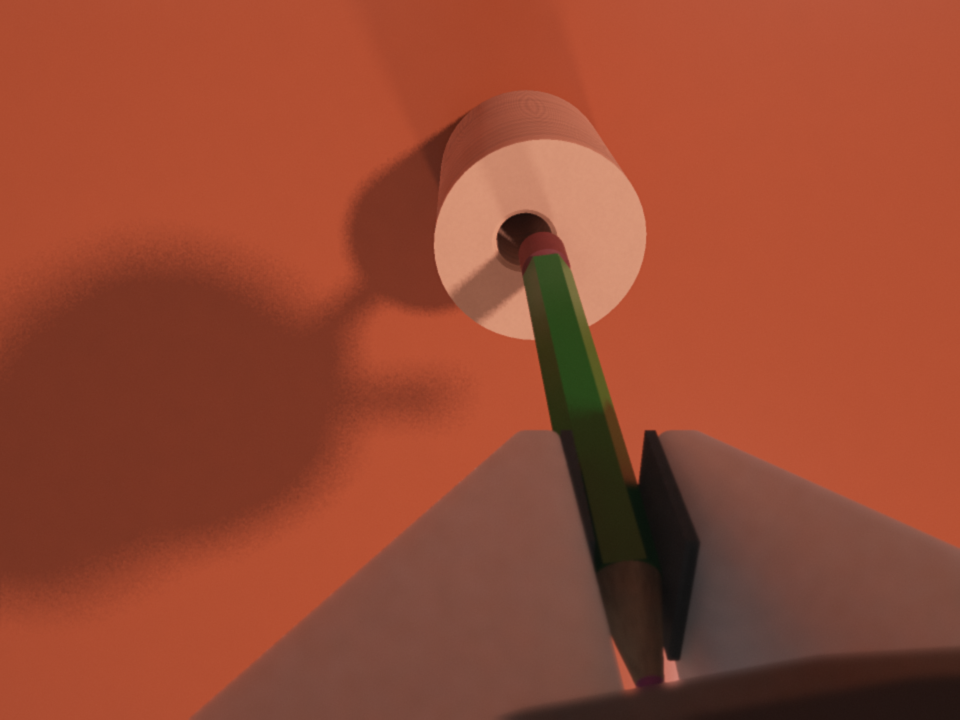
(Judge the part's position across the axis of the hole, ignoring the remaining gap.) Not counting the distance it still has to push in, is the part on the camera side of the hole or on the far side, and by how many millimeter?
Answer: On the far side, 2 mm.
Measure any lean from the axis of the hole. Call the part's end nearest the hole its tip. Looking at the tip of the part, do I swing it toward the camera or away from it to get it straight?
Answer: Away
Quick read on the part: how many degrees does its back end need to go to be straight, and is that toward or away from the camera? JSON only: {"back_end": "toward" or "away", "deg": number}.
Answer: {"back_end": "toward", "deg": 5}
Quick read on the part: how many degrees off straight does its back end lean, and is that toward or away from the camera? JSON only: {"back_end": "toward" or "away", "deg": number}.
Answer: {"back_end": "away", "deg": 5}
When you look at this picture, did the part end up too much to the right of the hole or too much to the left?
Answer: right
